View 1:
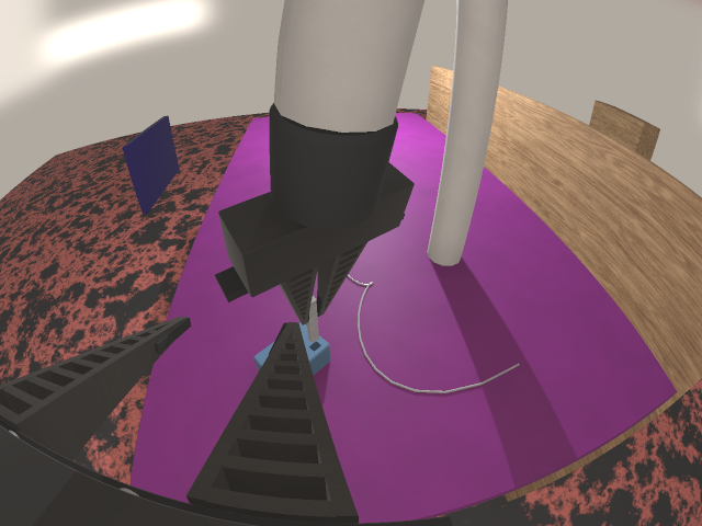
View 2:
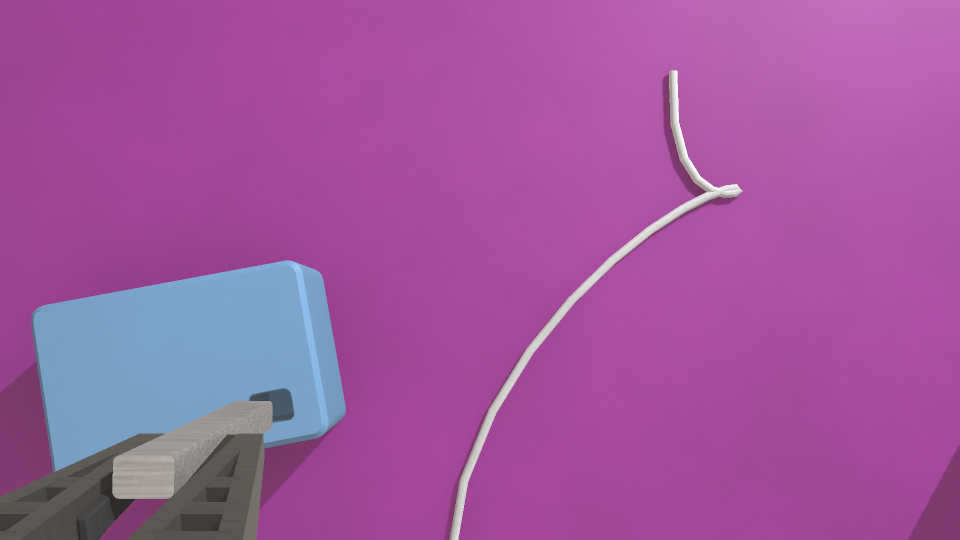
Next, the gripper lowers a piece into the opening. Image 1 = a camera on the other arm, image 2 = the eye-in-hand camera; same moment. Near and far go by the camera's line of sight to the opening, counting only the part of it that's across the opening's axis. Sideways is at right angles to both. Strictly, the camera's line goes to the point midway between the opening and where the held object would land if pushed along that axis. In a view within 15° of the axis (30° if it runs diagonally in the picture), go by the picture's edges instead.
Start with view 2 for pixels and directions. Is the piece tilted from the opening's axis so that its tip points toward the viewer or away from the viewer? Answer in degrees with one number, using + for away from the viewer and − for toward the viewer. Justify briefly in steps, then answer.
If it were straight, the piece would be seen about 17° from end-on
It's seen about 18° from end-on
Its tail end leans 18 - 17 = 1° away from the viewer, so its tip points toward the viewer
So: -1
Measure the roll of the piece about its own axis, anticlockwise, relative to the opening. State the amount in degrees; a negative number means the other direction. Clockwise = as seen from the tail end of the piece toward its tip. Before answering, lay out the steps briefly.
Across its tip, its midline runs from (252, 429) to (252, 400)
Matched to the opening, that would run from (254, 429) to (249, 401)
So it's rolled about 11° clockwise
So: -11
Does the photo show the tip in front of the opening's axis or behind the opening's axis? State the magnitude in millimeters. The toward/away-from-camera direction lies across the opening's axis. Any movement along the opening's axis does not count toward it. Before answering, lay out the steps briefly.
View 2: tip at (252, 415), opening at (270, 407)
View 1: tip at (313, 338), opening at (315, 346)
Let g be the gap along the axis, d the offset away from view 2's camera, and s the offset downward in view 2
s ≈ -0.2 mm
In view 2 it looks 4.2 mm out along the axis: 0.26 g + 0.97 d = 4.2
In view 1 it looks 7.5 mm out along the axis: 0.58 g - 0.64 d - 0.5 s = 7.5
Solving: g = 13.5 mm, d = 0.7 mm
So: 0.7 mm behind
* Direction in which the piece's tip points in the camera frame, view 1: [-0.03, 0.76, 0.65]
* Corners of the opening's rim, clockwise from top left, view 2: (247, 396), (289, 388), (294, 419), (252, 427)
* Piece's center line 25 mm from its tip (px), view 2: (214, 436)
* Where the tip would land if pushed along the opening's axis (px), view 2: (267, 408)
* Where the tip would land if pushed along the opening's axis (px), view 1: (314, 346)
